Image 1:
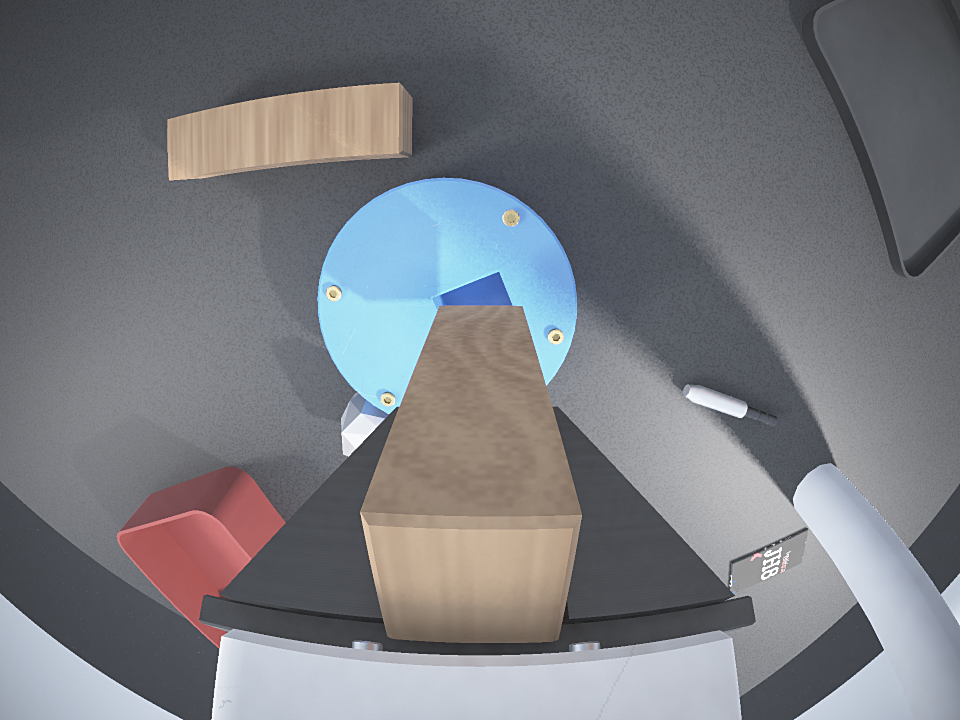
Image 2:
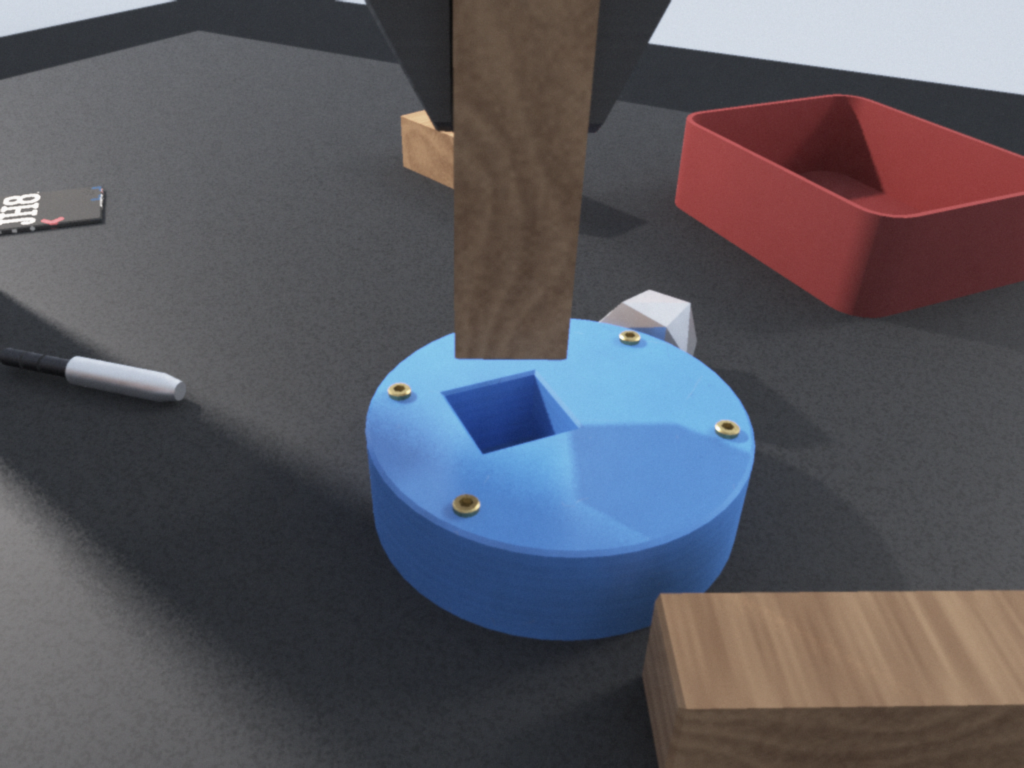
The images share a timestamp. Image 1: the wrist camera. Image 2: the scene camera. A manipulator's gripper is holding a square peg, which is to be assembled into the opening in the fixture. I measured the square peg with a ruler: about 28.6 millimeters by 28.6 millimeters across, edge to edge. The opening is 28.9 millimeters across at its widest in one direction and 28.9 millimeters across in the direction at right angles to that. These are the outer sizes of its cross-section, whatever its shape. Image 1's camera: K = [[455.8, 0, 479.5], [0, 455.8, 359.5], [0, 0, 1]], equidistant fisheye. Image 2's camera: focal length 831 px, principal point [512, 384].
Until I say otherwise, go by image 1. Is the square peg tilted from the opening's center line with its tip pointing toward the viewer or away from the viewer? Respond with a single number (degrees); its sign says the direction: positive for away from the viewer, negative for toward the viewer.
1.2

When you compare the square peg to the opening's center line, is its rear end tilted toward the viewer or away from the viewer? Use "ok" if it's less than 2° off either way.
ok

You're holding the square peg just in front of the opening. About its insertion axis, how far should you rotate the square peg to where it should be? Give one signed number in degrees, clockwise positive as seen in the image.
-22.0°

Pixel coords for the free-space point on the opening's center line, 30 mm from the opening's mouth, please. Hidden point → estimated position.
[478, 343]

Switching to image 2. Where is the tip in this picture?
[508, 332]

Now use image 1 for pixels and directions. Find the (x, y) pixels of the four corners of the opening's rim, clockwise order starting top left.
[431, 298], [499, 271], [524, 336], [459, 361]

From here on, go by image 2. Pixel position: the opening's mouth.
[510, 409]

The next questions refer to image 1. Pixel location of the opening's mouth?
[478, 317]

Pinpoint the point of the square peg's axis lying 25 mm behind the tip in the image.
[479, 370]

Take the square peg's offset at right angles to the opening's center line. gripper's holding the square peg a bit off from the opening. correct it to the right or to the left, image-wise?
to the left

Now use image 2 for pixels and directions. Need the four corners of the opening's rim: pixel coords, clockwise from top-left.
[444, 393], [534, 371], [579, 425], [482, 451]

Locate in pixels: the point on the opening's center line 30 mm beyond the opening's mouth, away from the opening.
[512, 317]

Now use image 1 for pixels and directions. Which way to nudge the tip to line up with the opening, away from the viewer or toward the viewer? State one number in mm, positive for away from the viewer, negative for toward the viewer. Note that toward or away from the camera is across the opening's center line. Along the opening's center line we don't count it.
-2.4

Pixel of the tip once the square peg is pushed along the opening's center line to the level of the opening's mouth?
[480, 323]

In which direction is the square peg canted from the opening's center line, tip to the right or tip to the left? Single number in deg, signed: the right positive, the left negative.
0.9

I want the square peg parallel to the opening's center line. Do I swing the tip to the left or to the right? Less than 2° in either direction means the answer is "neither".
neither

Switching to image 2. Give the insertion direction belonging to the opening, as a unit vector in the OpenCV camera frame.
[-0.02, 0.82, 0.57]

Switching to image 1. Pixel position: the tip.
[481, 343]

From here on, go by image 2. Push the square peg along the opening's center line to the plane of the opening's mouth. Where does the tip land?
[507, 404]

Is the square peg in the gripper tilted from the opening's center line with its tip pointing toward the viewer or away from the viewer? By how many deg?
1.1° away

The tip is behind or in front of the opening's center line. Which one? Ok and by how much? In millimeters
2.4 mm behind

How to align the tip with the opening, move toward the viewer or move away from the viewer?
Toward
